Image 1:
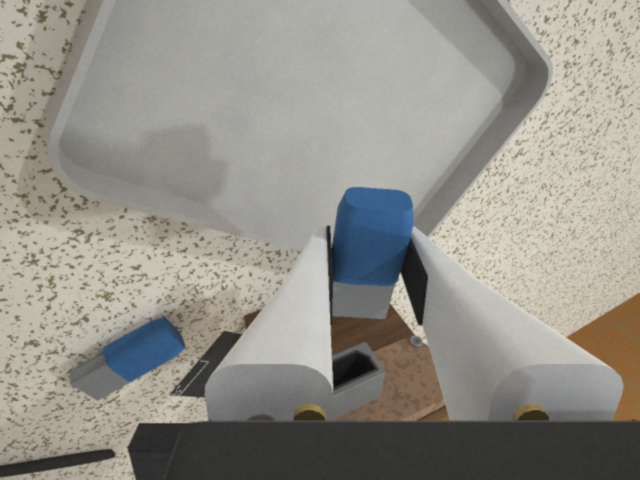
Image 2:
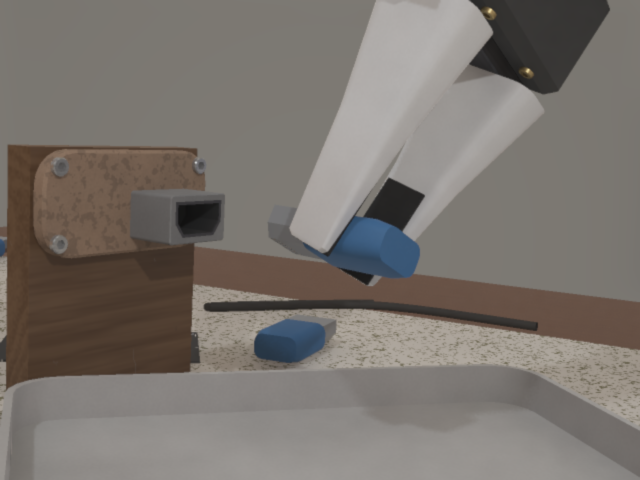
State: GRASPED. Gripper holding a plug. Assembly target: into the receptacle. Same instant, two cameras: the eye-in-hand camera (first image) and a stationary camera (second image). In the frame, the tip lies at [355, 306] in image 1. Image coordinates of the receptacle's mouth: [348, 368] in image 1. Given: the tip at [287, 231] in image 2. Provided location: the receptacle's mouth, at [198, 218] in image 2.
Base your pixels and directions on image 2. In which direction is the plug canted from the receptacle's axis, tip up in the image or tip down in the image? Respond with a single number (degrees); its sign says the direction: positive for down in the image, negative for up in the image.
-1.7
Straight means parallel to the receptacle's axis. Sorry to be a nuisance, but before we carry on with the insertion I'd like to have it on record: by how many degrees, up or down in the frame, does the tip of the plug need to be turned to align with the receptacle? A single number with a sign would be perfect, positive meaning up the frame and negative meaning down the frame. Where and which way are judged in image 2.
-1.7°
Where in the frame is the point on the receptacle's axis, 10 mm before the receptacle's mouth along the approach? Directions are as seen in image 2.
[219, 221]
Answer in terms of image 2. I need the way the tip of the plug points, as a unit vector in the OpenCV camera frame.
[-0.74, -0.14, 0.66]
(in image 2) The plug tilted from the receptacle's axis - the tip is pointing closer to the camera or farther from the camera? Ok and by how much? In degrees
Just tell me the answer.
4.7° farther
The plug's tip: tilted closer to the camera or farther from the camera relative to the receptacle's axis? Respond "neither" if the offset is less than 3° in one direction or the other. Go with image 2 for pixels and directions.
farther
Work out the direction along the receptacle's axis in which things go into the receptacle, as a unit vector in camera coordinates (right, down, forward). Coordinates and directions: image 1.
[-0.02, 0.74, 0.68]
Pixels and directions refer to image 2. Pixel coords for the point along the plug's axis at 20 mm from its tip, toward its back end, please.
[332, 239]
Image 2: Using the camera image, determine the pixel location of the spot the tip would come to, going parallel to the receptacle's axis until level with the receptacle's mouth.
[198, 218]
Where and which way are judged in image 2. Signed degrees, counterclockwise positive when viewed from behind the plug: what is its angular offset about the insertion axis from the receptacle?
-26.6
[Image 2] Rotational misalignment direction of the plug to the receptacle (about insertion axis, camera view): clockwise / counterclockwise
clockwise
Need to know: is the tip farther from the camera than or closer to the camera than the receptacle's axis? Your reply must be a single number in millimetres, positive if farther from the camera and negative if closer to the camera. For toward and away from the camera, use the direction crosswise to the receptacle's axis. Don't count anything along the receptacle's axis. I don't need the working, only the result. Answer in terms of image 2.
0
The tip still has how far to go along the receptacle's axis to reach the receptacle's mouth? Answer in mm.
41 mm
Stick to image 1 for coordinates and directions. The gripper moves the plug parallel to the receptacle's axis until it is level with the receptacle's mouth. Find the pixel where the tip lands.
[348, 368]
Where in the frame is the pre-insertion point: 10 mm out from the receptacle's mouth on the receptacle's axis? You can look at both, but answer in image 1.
[350, 354]
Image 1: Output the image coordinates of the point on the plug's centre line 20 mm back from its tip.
[364, 266]
